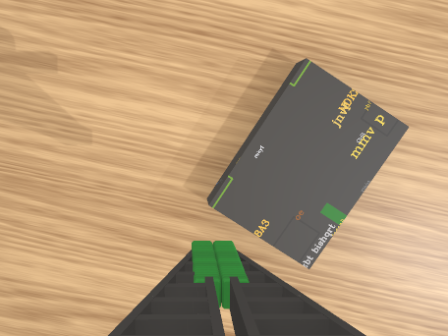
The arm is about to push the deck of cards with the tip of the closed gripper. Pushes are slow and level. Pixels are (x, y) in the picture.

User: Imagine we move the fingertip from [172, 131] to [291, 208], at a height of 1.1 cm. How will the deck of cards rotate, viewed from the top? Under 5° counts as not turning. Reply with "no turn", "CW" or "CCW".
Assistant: CCW
